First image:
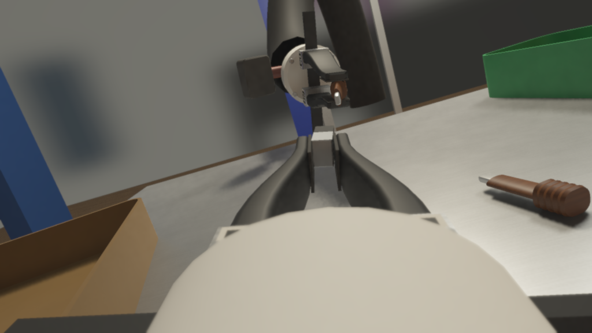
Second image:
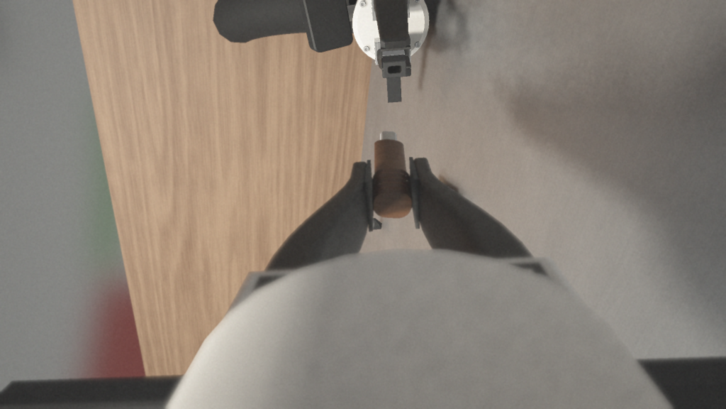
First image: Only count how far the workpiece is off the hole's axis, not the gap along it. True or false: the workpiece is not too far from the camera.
True

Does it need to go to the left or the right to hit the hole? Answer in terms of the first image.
left

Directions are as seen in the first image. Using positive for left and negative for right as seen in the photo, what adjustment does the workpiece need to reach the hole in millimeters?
+3.2 mm

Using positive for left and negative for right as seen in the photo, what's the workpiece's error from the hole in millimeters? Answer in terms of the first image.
-3.2 mm
